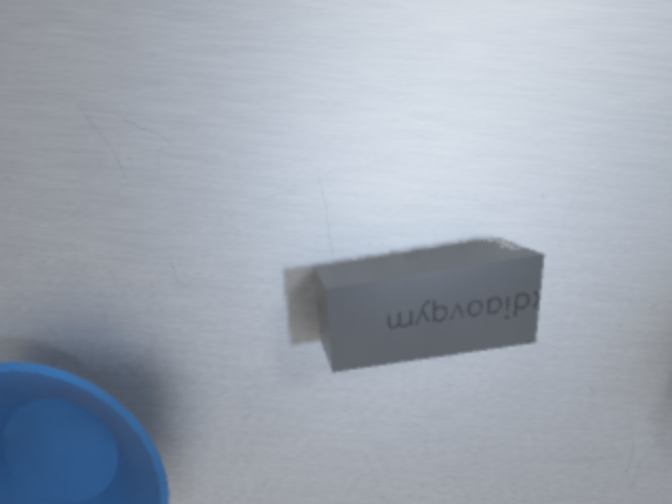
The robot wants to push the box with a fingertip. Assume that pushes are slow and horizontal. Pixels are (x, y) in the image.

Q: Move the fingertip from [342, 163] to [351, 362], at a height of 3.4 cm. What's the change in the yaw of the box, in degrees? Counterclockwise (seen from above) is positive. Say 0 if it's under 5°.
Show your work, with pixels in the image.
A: In the image, it goes mostly down.
The center of mass is at [418, 302]. Projected to the push's height, it's at [426, 310].
The push's line passes left of the center of mass.
Pushing down, left of the center of mass, turns it counterclockwise.
Answer: 49
